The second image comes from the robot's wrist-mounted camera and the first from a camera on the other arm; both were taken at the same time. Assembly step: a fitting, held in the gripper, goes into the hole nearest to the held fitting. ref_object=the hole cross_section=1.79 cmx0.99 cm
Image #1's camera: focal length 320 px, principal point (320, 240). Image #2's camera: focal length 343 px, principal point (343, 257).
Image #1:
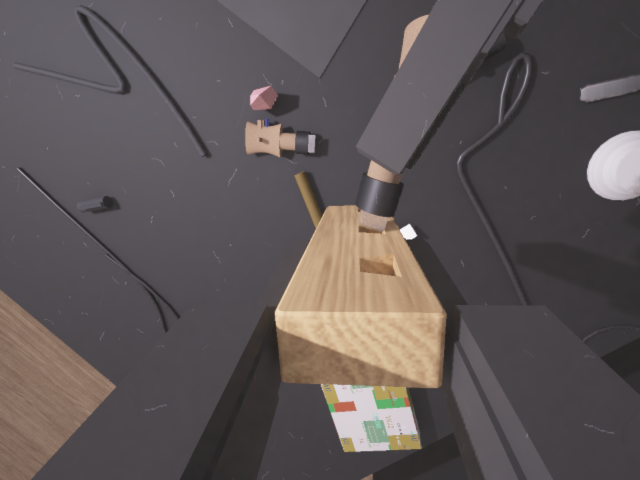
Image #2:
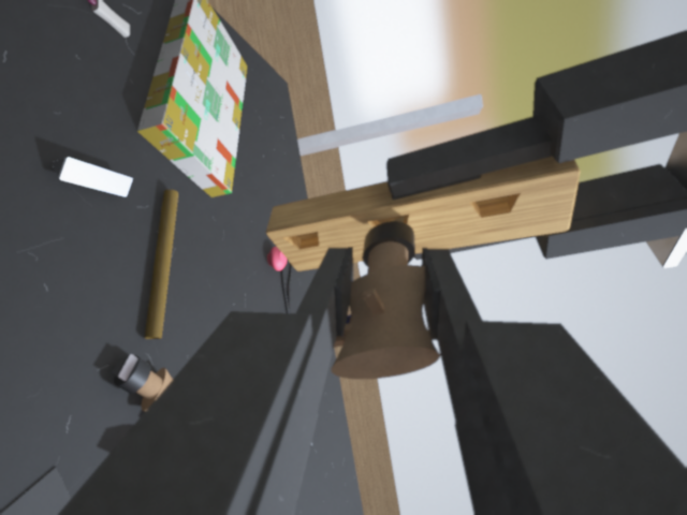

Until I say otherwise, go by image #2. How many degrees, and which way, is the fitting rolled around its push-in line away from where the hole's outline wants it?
6.4° counterclockwise.

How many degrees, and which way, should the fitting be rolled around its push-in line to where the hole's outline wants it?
6.4° clockwise.

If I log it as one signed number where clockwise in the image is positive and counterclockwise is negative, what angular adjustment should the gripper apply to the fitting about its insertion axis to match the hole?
6.4°

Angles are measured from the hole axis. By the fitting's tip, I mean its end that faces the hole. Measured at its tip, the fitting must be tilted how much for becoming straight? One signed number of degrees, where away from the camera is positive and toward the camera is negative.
-15.9°

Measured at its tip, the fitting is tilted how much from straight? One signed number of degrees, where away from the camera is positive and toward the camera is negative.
+15.9°
